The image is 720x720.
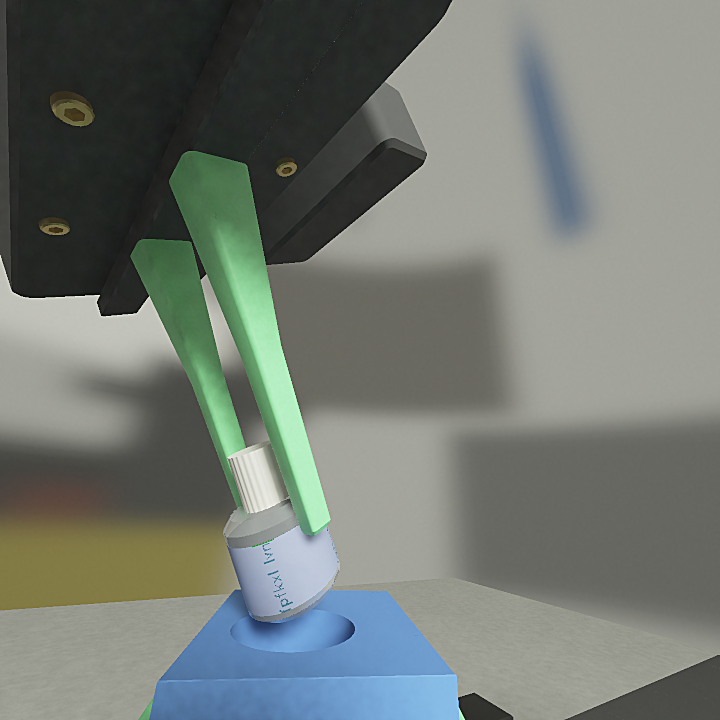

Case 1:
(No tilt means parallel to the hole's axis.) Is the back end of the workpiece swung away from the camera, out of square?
No

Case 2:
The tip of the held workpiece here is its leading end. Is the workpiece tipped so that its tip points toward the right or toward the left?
Its tip points toward the right.

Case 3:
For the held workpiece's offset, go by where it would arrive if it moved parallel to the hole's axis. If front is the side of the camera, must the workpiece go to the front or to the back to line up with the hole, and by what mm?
To the front, 6.1 mm.

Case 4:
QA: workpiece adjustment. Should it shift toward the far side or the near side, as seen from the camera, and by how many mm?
Near side, 6.1 mm

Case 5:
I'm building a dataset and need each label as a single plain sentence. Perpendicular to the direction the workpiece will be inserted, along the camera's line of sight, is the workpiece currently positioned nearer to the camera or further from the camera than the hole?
It is positioned further from the camera.
